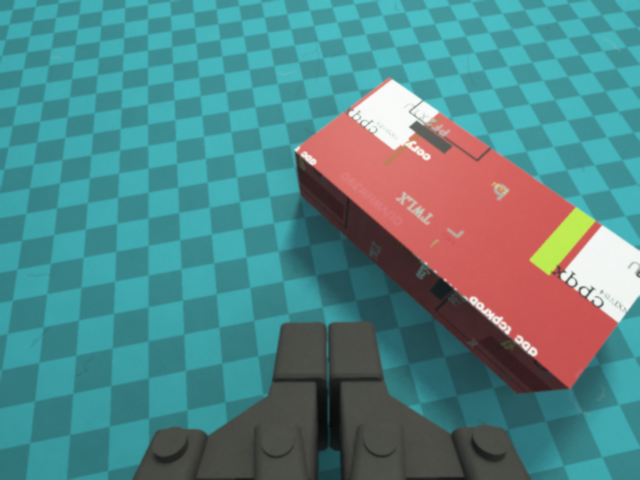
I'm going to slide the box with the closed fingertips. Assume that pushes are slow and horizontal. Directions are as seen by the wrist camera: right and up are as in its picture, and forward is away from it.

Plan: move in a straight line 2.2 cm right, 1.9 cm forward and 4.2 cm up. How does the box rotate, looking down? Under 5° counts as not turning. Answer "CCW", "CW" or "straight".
CW

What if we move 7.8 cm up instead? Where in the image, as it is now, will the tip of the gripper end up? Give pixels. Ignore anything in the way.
(327, 3)
